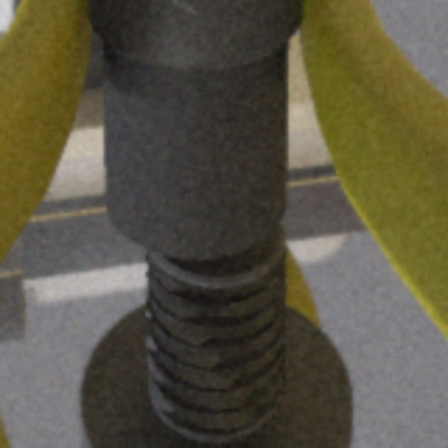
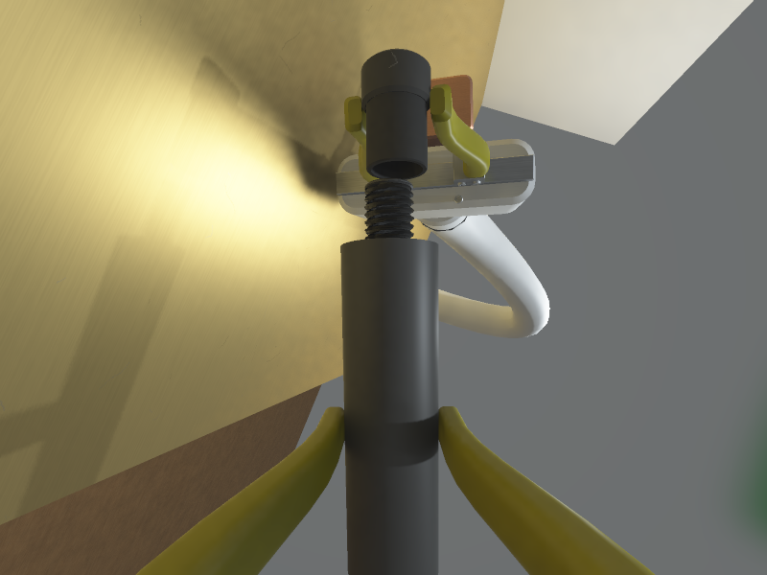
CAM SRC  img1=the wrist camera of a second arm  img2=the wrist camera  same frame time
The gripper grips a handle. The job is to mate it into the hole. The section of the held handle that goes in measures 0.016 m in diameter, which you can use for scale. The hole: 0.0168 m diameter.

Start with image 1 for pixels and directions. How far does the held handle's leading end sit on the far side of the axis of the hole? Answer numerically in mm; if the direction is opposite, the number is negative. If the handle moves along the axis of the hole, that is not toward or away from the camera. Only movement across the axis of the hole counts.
2
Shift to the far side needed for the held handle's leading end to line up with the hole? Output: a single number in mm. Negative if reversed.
-2
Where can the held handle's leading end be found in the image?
(216, 229)
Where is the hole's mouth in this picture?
(196, 196)
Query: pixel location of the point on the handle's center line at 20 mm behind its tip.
(216, 390)
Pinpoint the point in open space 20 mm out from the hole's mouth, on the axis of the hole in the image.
(196, 361)
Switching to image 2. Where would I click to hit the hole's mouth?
(397, 170)
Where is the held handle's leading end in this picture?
(388, 185)
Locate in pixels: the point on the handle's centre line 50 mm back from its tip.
(390, 343)
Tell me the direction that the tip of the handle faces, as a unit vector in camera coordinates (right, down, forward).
[-0.01, -1.00, 0.05]
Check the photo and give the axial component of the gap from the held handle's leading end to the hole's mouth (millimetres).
5 mm
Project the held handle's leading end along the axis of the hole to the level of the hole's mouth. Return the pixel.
(388, 169)
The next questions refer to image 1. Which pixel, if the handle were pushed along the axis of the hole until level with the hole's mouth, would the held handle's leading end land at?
(216, 184)
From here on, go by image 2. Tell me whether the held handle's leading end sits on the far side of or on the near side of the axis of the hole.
near side
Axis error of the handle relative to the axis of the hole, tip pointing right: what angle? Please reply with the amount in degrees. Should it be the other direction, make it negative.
0
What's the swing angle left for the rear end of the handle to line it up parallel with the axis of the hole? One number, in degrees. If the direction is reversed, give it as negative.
0
